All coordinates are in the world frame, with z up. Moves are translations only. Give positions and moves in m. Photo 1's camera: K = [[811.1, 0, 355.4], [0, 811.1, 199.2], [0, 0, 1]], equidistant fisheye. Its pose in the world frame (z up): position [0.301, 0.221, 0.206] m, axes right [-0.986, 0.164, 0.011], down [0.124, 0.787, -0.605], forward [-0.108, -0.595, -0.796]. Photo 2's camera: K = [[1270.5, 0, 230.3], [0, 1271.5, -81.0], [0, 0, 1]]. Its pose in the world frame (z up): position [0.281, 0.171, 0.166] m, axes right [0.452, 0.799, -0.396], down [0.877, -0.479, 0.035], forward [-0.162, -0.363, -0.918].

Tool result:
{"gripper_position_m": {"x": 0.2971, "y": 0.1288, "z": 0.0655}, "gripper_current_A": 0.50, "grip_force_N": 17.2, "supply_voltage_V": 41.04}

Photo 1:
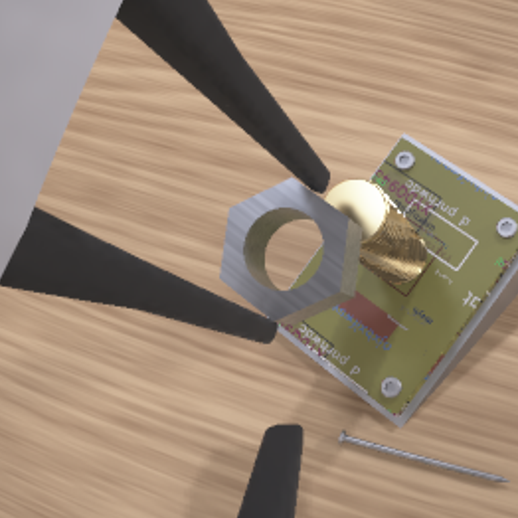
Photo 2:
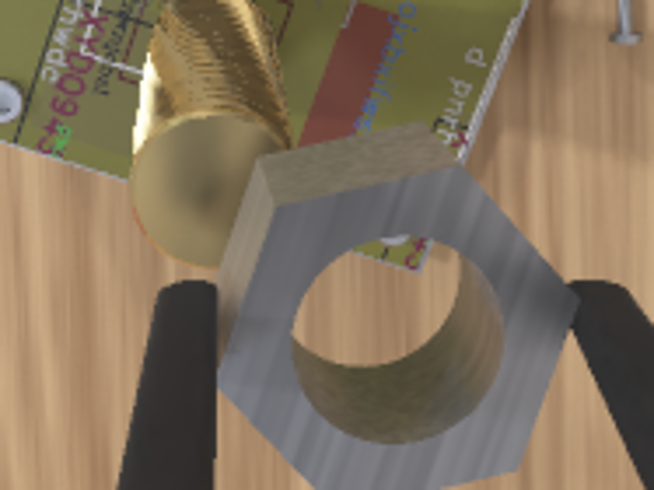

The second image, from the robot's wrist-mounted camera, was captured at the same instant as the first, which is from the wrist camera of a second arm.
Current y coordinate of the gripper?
0.1288 m
